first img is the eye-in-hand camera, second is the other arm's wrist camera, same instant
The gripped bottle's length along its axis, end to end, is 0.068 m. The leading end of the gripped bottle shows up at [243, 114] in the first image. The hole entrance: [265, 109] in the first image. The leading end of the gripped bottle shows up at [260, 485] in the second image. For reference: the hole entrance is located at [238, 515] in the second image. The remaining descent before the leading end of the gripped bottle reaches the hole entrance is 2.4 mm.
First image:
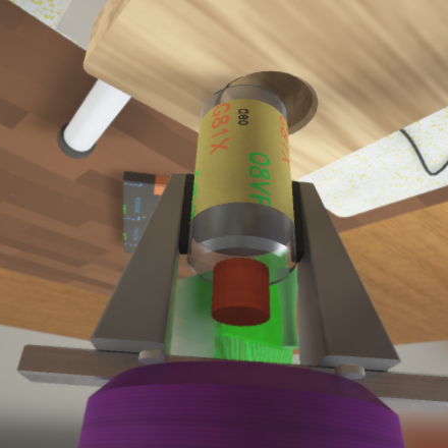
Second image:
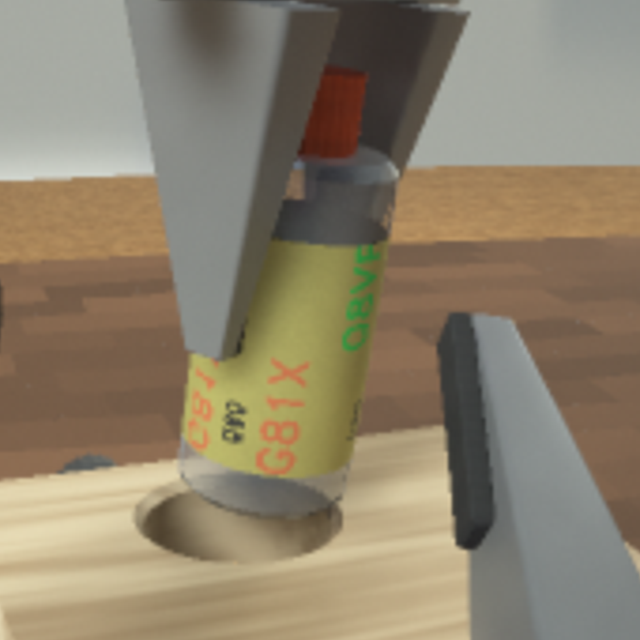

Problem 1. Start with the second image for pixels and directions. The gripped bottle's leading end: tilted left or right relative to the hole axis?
left

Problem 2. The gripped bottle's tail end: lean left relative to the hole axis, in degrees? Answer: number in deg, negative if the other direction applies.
-6

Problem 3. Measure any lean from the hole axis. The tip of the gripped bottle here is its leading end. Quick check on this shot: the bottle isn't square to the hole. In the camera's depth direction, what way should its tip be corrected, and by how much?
Toward the camera, 2°

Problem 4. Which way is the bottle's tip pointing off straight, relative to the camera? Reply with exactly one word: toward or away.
away

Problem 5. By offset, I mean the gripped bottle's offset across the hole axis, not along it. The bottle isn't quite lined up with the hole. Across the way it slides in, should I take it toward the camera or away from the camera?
toward

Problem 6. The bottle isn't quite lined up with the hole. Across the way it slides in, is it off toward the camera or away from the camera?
away
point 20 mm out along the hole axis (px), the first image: [267, 159]
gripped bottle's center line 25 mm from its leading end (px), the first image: [242, 174]
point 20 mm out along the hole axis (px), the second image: [241, 397]
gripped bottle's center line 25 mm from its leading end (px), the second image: [282, 341]
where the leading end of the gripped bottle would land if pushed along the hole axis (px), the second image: [260, 498]
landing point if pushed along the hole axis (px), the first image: [243, 108]

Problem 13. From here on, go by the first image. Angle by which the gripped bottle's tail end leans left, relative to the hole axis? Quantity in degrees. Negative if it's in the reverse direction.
+1
